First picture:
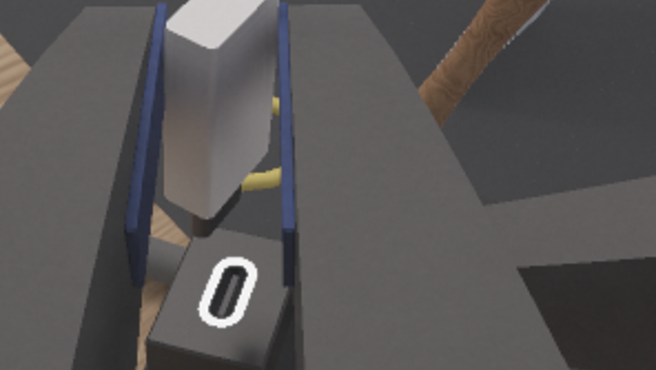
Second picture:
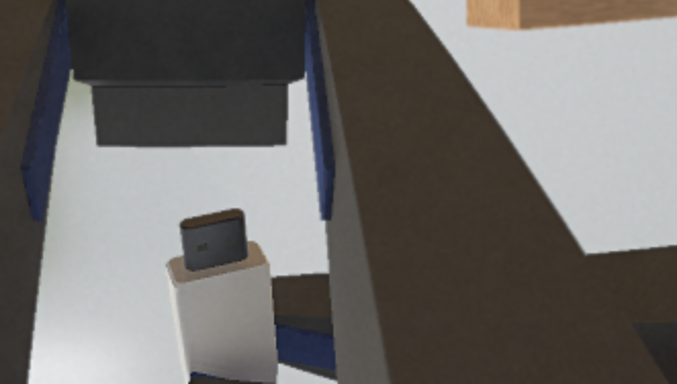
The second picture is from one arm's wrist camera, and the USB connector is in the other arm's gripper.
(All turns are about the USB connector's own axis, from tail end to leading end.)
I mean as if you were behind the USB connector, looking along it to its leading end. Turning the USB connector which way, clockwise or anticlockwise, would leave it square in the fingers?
Anticlockwise
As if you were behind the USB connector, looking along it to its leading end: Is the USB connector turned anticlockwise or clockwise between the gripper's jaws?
Clockwise
